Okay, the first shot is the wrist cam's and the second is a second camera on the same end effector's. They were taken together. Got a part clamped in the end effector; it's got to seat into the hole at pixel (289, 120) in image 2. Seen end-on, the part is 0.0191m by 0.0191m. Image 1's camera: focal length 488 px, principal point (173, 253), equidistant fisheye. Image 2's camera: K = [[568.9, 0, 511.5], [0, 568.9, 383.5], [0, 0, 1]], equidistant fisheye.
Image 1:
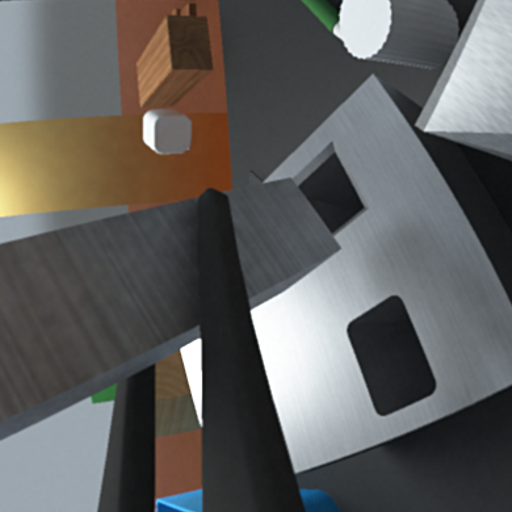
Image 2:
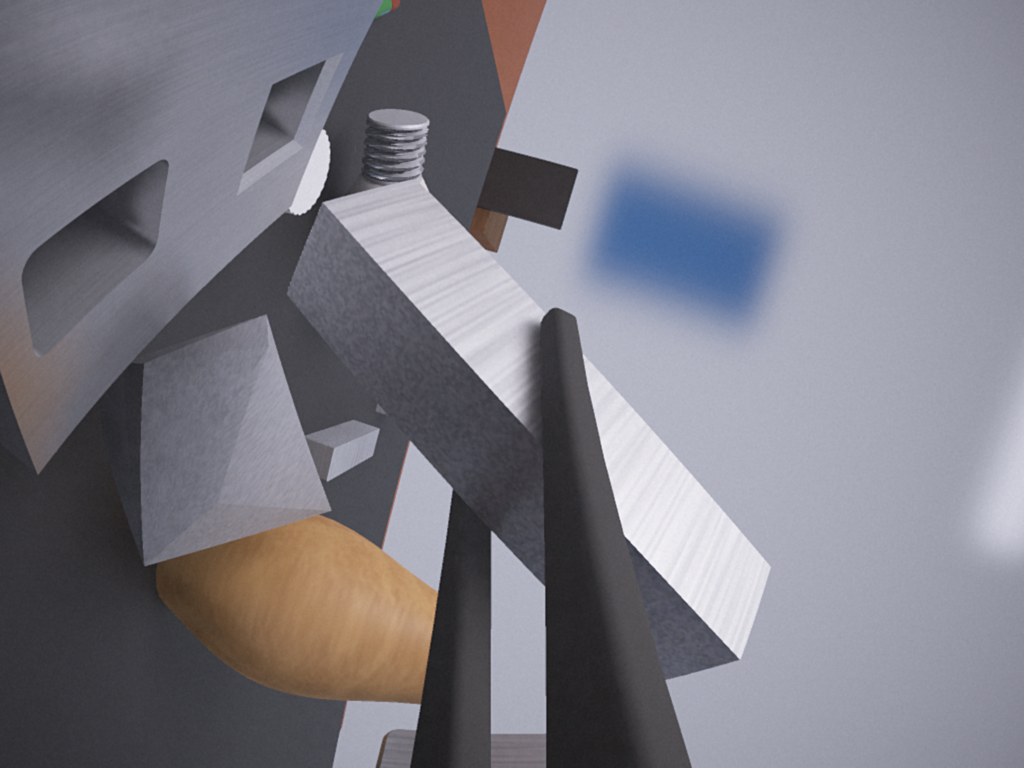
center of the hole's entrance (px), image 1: (321, 198)
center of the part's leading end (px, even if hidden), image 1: (288, 236)
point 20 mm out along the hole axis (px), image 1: (271, 184)
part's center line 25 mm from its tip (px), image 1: (222, 262)
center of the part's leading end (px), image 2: (348, 233)
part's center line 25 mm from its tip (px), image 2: (453, 349)
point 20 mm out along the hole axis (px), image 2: (378, 174)
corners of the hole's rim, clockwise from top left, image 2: (275, 91), (335, 62), (301, 143), (245, 183)
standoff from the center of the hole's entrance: 23.3 mm
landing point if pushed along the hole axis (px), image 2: (232, 160)
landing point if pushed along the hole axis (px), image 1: (347, 247)
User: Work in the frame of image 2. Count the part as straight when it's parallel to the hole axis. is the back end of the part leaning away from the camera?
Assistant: no
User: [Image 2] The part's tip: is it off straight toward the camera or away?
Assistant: Away, by 18°.
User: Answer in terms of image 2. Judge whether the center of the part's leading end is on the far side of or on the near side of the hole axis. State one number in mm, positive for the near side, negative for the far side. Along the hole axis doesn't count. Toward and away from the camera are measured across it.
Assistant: 13.0
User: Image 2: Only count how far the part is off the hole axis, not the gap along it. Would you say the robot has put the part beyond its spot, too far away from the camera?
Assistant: No
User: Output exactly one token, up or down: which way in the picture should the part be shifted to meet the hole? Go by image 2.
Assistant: up
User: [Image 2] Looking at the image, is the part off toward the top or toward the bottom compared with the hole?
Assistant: It's off toward the bottom of the image.
